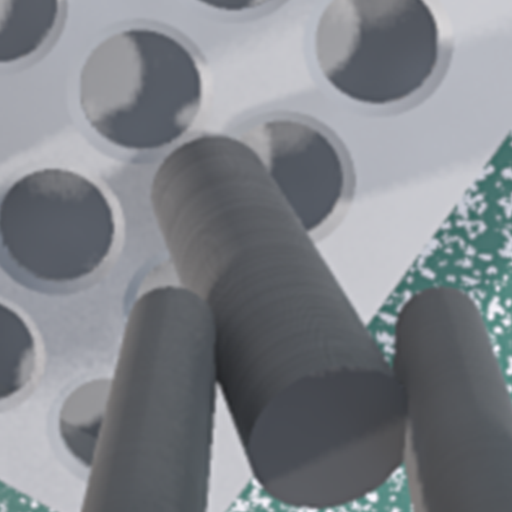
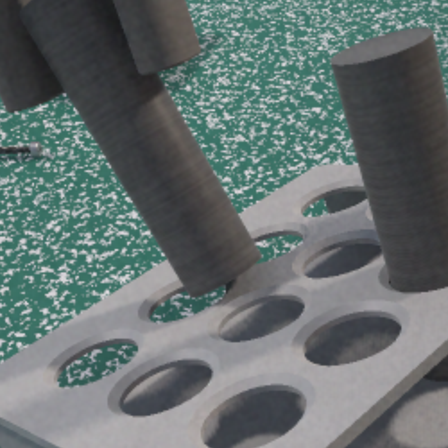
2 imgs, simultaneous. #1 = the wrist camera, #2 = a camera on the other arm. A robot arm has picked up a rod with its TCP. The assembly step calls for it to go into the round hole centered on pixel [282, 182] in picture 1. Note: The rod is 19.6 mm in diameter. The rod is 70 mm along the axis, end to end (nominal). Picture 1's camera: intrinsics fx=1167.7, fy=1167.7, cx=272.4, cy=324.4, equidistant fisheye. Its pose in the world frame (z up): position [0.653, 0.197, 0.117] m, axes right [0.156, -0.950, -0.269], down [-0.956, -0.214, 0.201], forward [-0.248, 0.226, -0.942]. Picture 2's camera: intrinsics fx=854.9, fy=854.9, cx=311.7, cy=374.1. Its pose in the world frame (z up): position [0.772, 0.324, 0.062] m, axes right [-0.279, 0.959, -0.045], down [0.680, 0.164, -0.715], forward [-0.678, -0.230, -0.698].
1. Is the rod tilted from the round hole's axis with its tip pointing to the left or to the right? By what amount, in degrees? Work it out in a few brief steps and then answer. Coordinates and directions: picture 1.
Tip at (210, 192)
50 mm back along its center line: (288, 350)
If it were straight, that would be at (190, 306)
The difference has a component of 101.8 px to the right
At about 8.07 px/mm, that's 101.8 / 8.07 = 12.6 mm
Its back end leans asin(12.6 / 50) = 15° that way, so its tip points to the left
So: Left, 15 deg

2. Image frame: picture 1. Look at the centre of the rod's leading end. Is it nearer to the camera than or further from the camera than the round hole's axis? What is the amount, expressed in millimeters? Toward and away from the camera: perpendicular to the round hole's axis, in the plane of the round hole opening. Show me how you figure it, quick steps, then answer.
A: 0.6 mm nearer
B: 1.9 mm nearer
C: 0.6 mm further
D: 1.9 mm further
Picture 1: tip at (210, 192), round hole at (282, 182)
Picture 2: tip at (225, 276), round hole at (184, 296)
Let g be the gap along the axis, d the offset away from picture 1's camera, and s the offset to the right in picture 1
s ≈ -11.5 mm
In picture 1 it looks 1.3 mm out along the axis: 0.27 g + 0.96 d + 0.11 s = 1.3
In picture 2 it looks 0.9 mm out along the axis: 0.93 g + 0.32 d + 0.2 s = 0.9
Solving: g = 2.8 mm, d = 1.9 mm
So: D

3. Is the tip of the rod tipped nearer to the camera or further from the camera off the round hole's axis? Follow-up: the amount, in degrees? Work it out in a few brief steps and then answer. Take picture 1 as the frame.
Tip at (210, 192)
50 mm back along its center line: (288, 350)
If it were straight, that would be at (190, 306)
The difference has a component of 41.9 px further from the camera
At about 7.44 px/mm, that's 41.9 / 7.44 = 5.6 mm
Its back end leans asin(5.6 / 50) = 6° that way, so its tip points nearer to the camera
So: Nearer, 6 deg

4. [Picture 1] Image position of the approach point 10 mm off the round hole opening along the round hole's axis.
(282, 199)

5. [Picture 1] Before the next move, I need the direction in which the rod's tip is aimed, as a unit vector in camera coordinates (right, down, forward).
[-0.24, -0.49, 0.84]

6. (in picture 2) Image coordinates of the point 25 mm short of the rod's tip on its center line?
(170, 181)

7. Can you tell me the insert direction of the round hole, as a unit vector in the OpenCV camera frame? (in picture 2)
[0.28, 0.82, 0.50]

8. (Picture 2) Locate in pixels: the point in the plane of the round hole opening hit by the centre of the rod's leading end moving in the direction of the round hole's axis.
(229, 286)

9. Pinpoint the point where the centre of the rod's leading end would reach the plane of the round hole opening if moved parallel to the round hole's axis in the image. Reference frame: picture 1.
(211, 187)

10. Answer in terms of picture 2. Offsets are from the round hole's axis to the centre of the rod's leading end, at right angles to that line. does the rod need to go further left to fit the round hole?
yes
